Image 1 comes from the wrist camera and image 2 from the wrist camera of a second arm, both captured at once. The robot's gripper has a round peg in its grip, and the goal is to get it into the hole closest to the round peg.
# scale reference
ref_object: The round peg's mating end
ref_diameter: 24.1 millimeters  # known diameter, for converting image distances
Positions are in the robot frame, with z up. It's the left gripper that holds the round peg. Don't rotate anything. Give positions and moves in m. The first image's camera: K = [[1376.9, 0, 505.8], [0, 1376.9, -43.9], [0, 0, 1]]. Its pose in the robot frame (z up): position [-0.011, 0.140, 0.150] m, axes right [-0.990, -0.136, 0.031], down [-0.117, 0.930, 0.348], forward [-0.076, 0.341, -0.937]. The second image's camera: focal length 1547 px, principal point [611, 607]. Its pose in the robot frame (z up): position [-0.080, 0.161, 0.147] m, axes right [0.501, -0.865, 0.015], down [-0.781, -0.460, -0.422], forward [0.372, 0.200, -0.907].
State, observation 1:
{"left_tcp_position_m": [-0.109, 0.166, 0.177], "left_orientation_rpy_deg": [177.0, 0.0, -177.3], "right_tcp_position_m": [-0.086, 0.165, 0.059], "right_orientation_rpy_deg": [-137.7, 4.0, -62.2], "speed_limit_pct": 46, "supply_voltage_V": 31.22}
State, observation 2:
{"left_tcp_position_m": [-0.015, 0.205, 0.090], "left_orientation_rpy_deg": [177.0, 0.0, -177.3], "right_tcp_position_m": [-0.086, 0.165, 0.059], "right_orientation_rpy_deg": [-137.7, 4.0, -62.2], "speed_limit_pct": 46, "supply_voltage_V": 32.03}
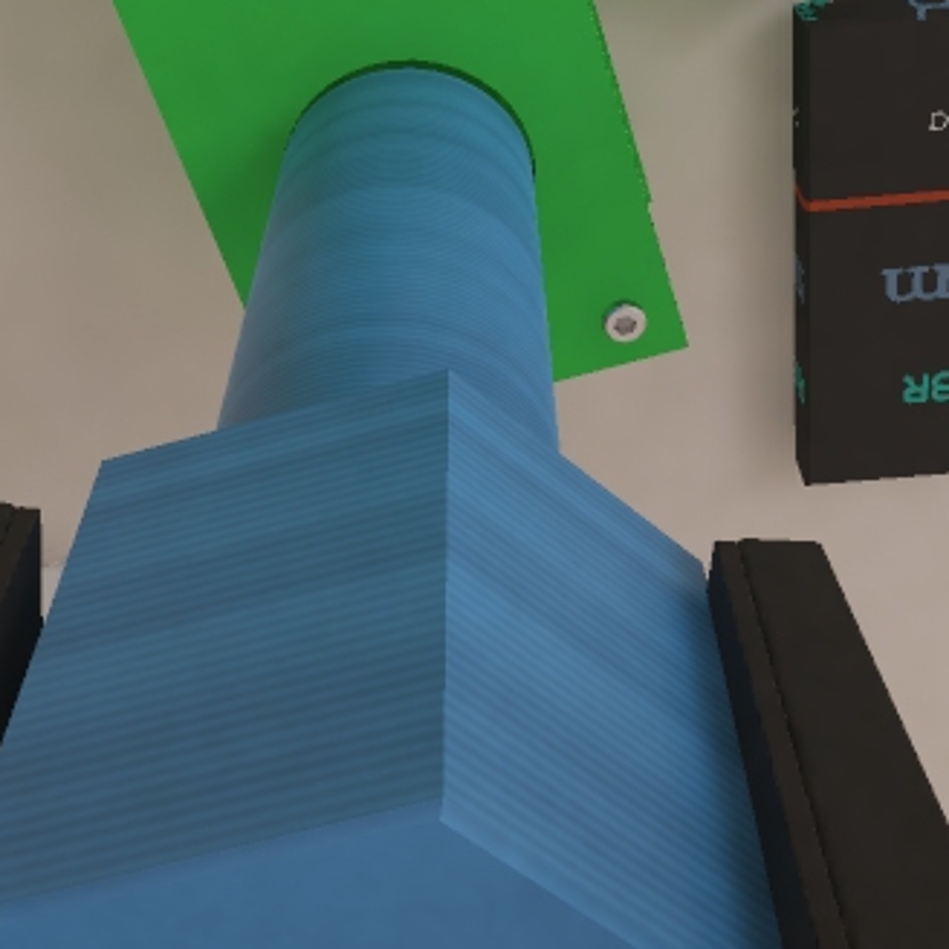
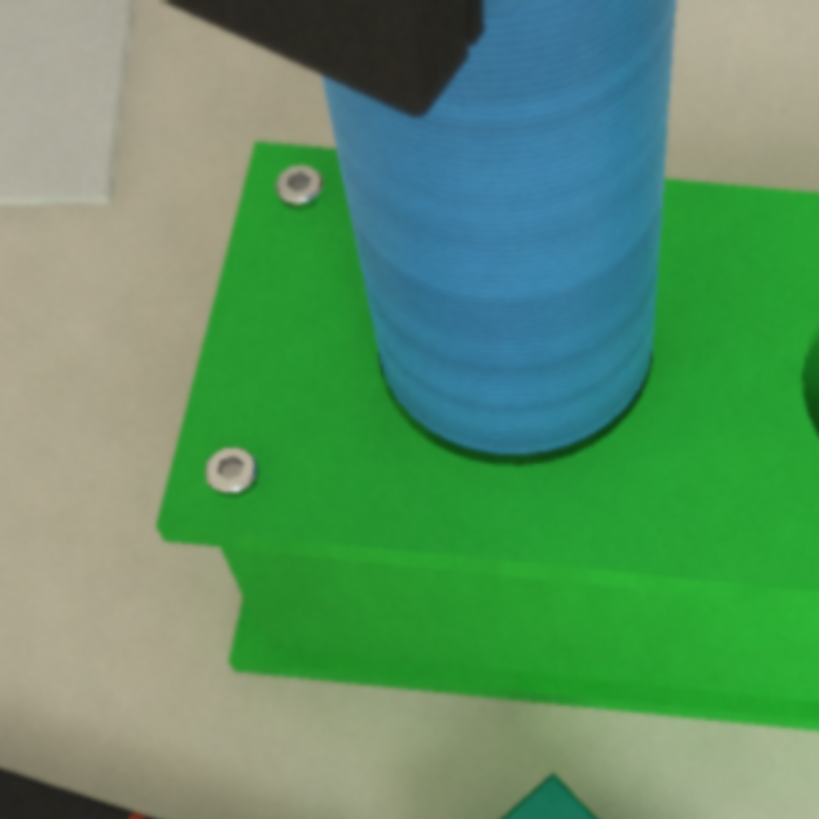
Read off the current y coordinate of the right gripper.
0.165 m
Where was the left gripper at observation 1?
[-0.109, 0.166, 0.177]
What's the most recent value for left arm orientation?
[177.0, 0.0, -177.3]
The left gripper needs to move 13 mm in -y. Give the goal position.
[-0.015, 0.192, 0.090]
